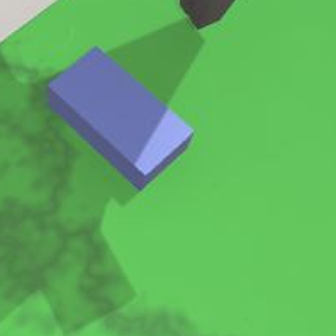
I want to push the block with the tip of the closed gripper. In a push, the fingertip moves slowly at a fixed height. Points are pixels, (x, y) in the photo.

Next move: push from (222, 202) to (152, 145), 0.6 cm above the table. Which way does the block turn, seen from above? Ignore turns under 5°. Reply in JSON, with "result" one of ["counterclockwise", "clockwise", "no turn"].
{"result": "no turn"}
